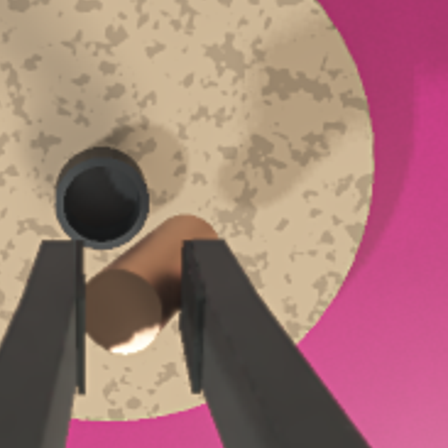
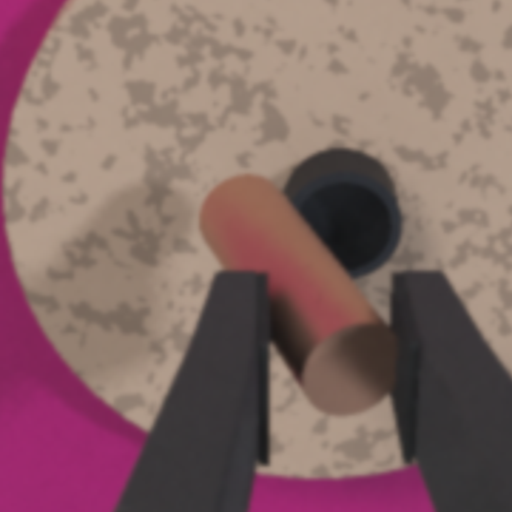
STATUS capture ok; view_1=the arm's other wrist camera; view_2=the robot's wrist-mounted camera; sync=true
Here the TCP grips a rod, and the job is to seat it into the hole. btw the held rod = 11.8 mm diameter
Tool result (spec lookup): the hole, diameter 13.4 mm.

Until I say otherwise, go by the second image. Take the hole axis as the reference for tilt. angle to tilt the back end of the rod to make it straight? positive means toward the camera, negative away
+4.3°
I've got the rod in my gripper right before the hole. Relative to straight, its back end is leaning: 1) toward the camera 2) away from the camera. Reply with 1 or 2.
2
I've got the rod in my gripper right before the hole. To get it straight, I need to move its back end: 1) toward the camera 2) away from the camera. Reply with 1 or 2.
1
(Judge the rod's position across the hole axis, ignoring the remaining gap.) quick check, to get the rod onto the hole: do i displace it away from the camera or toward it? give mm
away from the camera, 6 mm
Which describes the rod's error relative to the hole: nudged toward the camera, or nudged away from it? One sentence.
It's nudged toward the camera.
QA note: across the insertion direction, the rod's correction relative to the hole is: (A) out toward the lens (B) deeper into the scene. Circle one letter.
B
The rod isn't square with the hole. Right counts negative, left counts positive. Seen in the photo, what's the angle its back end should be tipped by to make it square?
18.4°
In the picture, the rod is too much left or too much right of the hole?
Too much left
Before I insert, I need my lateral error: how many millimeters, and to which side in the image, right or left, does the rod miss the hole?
13 mm, left
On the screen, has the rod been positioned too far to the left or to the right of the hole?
It has been positioned too far to the left.
